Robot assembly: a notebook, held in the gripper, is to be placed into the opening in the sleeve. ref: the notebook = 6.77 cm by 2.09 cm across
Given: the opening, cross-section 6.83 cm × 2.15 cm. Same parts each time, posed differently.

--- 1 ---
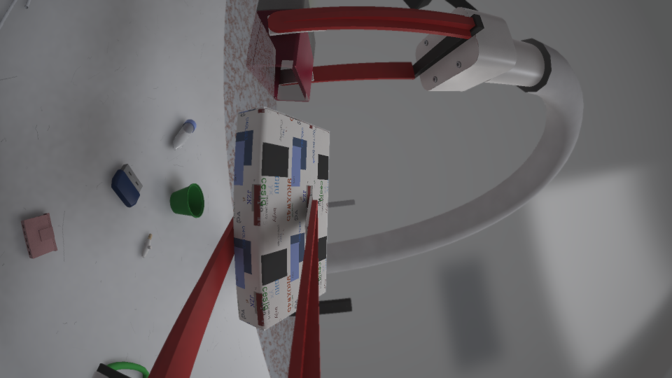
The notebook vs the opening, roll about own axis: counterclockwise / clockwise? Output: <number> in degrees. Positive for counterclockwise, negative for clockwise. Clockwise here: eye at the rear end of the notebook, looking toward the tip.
27
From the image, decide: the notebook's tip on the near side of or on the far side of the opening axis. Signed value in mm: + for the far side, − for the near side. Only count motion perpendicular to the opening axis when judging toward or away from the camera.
-5

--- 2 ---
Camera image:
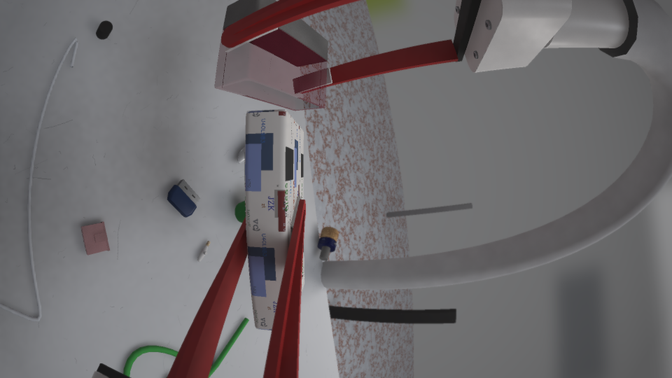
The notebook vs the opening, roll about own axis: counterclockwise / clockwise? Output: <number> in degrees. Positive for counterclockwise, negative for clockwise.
-27

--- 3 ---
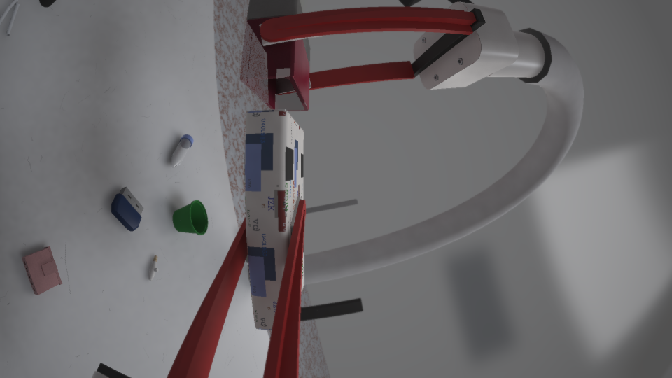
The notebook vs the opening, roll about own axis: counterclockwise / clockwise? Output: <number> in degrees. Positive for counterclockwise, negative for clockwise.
0

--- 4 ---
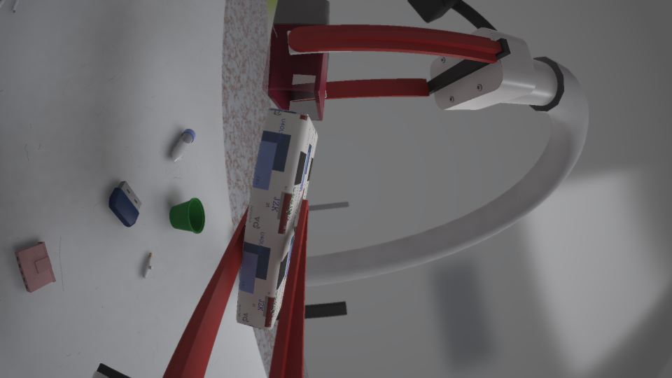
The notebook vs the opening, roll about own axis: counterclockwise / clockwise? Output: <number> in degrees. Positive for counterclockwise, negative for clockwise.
2

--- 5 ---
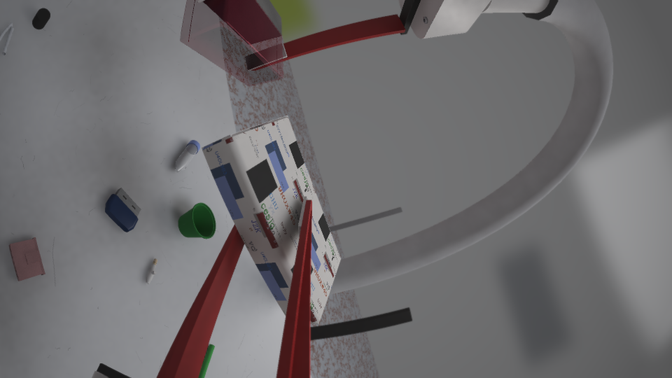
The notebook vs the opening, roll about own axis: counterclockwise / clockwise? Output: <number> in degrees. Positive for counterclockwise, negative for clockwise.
7
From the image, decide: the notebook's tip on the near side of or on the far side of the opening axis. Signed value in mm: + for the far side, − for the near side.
12

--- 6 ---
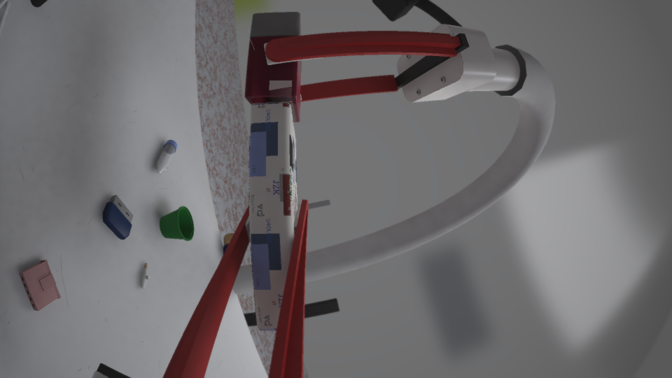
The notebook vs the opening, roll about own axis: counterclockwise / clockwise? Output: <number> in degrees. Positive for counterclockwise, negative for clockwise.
0

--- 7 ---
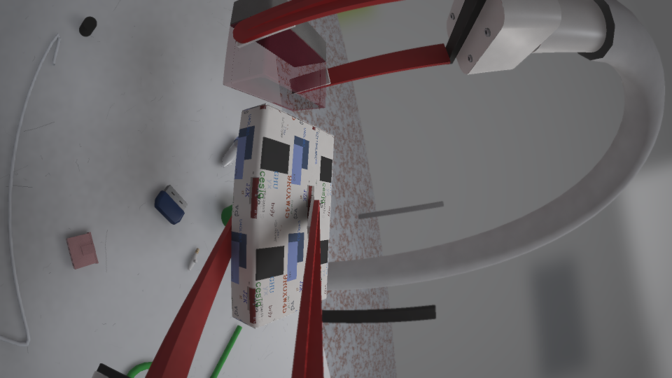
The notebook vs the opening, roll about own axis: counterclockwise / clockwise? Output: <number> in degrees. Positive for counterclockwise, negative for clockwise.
11
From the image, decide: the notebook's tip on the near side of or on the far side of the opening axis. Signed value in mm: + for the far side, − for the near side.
11
